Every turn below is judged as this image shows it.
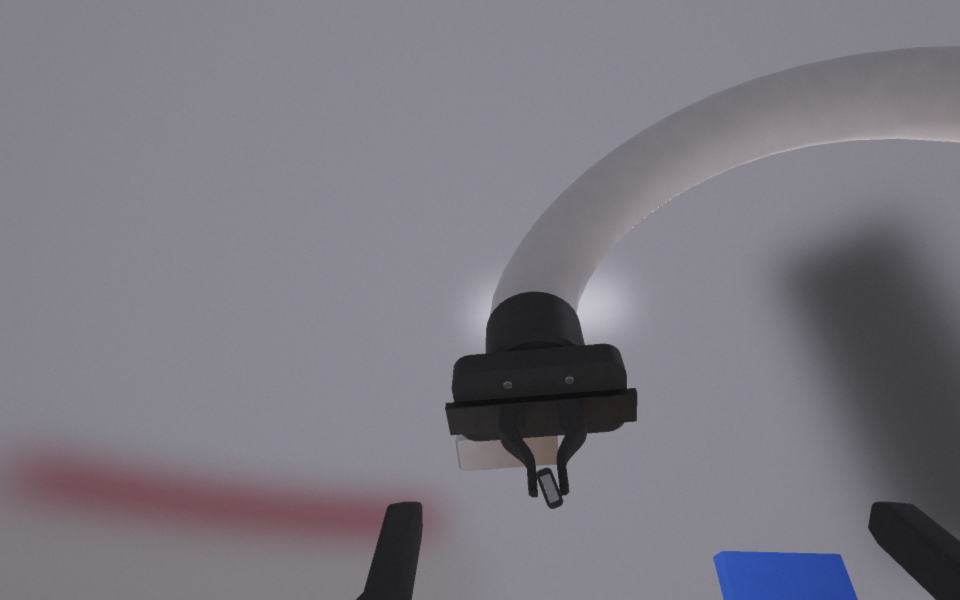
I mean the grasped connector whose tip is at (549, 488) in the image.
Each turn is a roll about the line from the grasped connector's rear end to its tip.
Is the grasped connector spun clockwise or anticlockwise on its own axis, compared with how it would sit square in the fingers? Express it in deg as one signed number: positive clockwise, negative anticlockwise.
-17
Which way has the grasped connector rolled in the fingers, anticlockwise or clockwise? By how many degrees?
17° anticlockwise
